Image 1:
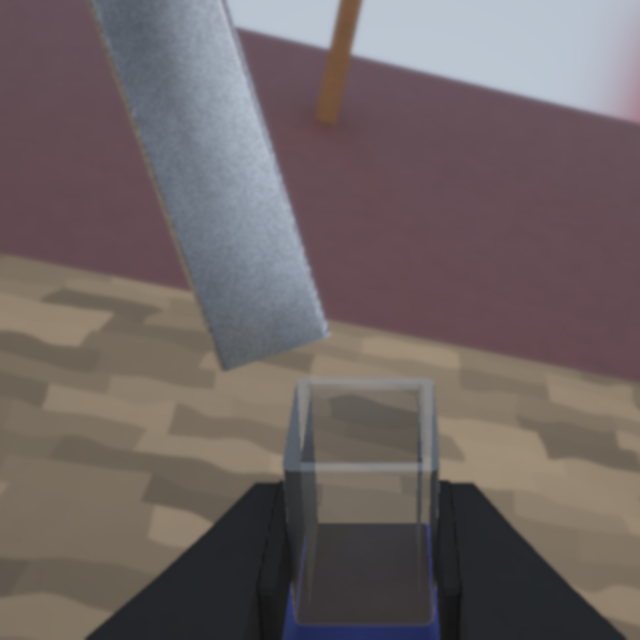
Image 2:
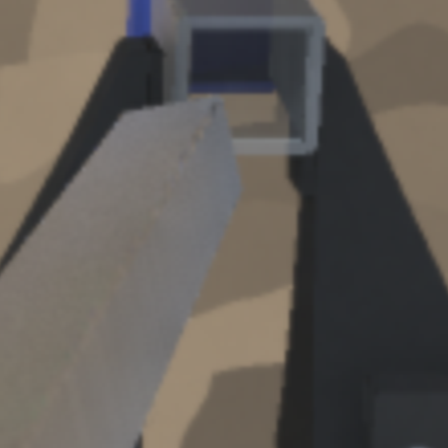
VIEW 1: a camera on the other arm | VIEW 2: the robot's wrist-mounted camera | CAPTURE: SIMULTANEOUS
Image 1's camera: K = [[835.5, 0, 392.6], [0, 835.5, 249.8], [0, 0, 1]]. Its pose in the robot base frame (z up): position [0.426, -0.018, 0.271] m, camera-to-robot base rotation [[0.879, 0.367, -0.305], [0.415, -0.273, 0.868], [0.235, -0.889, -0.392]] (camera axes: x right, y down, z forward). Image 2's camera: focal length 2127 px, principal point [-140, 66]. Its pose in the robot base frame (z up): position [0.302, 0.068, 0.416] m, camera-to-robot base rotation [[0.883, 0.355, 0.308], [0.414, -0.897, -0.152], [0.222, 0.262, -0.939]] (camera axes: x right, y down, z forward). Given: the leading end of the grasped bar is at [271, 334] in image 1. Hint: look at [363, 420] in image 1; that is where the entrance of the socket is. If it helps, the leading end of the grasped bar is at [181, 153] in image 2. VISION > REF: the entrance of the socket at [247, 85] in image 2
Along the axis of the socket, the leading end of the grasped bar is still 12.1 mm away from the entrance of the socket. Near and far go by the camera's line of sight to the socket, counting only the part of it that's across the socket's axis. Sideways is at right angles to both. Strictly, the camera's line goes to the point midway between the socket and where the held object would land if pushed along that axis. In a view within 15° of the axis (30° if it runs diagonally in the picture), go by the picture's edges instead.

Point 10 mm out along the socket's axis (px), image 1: [361, 337]
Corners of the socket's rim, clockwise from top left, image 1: [310, 386], [418, 386], [422, 459], [300, 459]
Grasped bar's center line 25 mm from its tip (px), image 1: [181, 66]
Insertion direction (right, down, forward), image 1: [0.00, 0.89, 0.45]
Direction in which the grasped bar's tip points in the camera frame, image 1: [0.25, 0.92, 0.30]
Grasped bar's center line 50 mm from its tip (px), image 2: [99, 295]
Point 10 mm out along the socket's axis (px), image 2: [264, 119]
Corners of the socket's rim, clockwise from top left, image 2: [193, 30], [308, 30], [301, 139], [187, 139]
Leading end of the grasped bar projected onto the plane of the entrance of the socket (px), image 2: [165, 110]
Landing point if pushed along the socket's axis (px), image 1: [279, 438]
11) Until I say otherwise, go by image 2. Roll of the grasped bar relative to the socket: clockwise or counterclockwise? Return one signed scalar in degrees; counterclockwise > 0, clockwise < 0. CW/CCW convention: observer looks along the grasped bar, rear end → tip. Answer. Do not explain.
15
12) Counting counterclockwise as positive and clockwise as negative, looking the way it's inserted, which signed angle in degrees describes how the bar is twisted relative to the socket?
15°
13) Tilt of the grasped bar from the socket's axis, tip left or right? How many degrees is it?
Right, 10°
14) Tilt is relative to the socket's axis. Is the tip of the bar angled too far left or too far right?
Too far right
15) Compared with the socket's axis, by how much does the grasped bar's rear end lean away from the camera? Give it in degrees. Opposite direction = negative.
-14
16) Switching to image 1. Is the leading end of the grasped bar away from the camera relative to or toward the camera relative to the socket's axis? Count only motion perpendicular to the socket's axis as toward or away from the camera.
Toward
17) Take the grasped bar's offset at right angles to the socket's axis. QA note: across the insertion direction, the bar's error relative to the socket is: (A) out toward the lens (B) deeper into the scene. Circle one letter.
A
